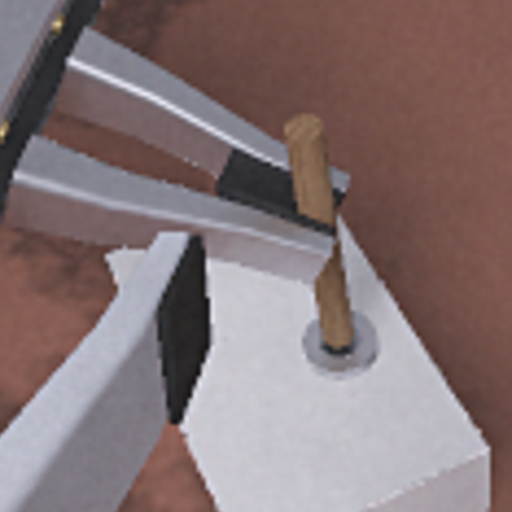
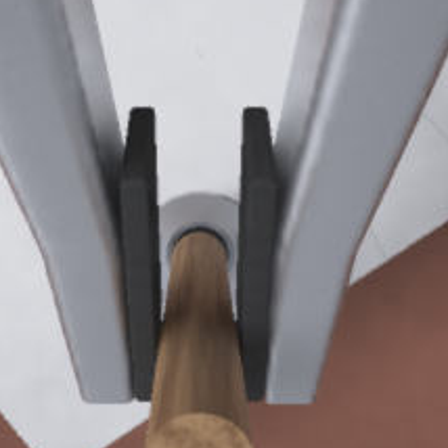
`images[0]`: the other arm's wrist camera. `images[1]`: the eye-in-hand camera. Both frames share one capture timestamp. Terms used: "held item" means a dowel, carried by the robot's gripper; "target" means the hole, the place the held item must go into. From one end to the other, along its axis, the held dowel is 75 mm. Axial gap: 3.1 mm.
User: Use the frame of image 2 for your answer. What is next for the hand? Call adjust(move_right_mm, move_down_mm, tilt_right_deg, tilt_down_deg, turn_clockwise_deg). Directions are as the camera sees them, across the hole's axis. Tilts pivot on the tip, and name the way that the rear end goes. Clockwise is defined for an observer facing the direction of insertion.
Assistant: adjust(0.2, 0.1, 0, 0, 0)
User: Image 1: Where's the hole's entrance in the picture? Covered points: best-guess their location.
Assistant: (339, 339)
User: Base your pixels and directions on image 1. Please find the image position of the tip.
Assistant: (338, 333)
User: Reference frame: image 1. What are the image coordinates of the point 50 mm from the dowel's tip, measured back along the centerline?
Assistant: (316, 206)
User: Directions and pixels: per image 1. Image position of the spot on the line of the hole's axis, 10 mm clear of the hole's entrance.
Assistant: (336, 317)
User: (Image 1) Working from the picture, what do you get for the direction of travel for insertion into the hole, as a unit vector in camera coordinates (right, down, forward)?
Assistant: [0.04, 0.58, 0.82]
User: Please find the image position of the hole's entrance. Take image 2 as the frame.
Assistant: (200, 255)
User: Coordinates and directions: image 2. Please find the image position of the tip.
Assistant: (198, 258)
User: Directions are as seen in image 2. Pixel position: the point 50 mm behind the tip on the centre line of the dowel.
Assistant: (198, 360)
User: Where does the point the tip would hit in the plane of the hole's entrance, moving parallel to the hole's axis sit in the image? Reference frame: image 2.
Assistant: (198, 254)
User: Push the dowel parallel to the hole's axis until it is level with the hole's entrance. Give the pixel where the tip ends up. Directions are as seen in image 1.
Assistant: (339, 340)
